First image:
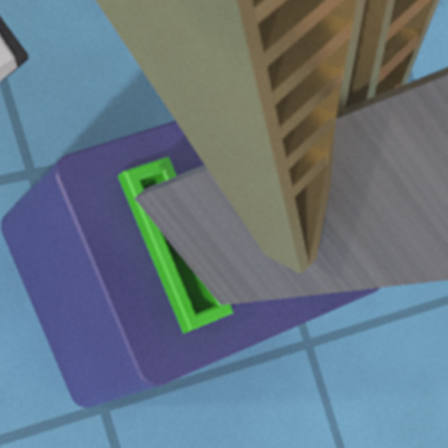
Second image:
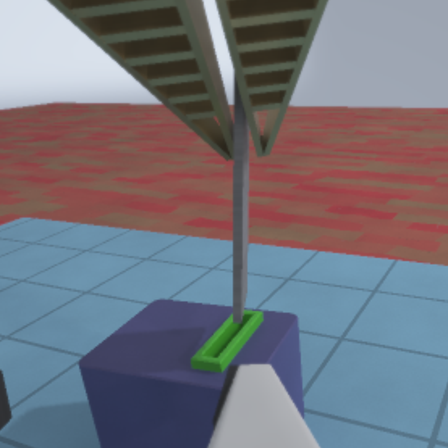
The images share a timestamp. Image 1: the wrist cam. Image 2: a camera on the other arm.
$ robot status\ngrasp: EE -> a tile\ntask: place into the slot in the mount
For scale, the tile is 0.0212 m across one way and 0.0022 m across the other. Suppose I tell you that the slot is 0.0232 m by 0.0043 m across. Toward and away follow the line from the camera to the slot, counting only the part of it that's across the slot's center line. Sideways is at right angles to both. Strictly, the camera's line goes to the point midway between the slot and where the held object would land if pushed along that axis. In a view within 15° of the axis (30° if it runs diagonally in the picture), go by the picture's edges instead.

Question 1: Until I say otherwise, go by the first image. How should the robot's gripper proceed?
Swing the tile's rear end 6 degrees toward the top of the picture and 5 degrees further from the camera, pivoting on its tip. Twist it 20 degrees clockwise, as seen from its rear end. Move the tile 1.0 mm toward the top of the picture and 3.8 mm further from the camera. Then slide it straight in.
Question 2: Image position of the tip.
[182, 248]
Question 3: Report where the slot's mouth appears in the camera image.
[180, 242]
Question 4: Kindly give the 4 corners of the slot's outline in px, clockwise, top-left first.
[140, 179], [163, 171], [218, 304], [196, 313]
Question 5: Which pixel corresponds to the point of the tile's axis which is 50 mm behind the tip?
[339, 210]
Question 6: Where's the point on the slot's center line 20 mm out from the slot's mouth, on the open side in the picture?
[231, 212]
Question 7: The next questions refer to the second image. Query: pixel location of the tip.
[240, 306]
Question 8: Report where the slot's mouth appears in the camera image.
[229, 332]
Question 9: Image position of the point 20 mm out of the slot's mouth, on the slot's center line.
[220, 265]
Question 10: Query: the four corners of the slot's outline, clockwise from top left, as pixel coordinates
[239, 312], [253, 313], [216, 356], [201, 354]
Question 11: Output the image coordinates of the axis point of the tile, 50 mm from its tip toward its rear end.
[242, 113]
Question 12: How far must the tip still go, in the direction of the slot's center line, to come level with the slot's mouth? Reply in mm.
7.6 mm
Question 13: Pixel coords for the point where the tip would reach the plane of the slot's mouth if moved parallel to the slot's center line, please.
[243, 331]
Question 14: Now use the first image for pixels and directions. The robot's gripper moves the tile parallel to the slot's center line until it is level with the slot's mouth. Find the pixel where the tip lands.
[164, 258]
